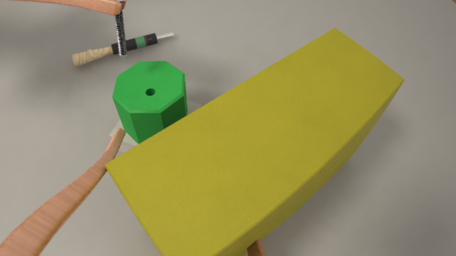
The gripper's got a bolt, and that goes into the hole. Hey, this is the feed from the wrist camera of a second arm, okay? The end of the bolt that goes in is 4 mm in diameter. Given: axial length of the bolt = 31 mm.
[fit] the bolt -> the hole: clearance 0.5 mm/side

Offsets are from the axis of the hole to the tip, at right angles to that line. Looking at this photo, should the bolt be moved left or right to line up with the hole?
It should be moved right.

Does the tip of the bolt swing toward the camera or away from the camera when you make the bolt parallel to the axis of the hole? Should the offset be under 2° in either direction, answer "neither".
Away

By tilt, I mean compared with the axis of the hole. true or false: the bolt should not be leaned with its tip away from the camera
false

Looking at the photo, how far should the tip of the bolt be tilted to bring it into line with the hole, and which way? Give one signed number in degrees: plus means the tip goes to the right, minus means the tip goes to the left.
7°

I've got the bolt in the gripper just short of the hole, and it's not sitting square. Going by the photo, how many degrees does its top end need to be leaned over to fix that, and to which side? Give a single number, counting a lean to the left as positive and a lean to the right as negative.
7°

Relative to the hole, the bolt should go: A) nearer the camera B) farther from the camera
A

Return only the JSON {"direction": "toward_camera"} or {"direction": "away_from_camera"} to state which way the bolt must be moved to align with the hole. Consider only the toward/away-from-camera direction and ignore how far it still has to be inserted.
{"direction": "toward_camera"}

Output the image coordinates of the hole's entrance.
(150,92)

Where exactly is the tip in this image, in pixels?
(123,55)

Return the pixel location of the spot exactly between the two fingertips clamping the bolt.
(122,6)

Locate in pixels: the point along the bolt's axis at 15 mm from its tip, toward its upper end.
(120,26)

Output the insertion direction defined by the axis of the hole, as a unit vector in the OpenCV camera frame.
[0.08, 0.58, 0.81]

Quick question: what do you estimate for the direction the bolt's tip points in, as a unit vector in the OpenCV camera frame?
[0.03, 0.80, 0.60]

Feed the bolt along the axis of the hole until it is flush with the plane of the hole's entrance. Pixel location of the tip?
(129,79)
